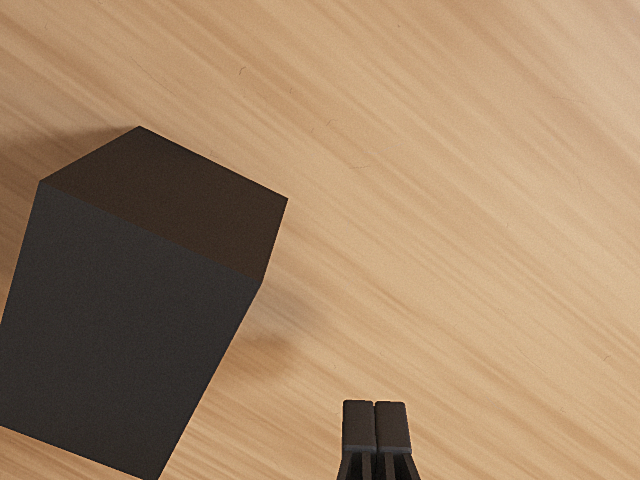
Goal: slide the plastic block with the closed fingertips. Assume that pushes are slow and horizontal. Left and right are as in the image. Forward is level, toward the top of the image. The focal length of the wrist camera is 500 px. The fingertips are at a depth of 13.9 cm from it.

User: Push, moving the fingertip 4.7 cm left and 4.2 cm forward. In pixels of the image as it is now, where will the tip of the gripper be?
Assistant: (188, 288)

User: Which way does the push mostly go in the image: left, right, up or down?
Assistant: left

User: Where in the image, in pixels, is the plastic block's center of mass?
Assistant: (147, 296)

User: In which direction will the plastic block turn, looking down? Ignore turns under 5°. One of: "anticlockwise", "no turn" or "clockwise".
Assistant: anticlockwise

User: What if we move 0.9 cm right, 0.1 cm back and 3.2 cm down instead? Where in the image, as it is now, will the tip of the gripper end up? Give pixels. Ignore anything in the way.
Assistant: (394, 356)

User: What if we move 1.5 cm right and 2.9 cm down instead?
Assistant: (413, 358)

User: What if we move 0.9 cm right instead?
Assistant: (406, 425)

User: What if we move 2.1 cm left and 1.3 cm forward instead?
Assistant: (296, 384)
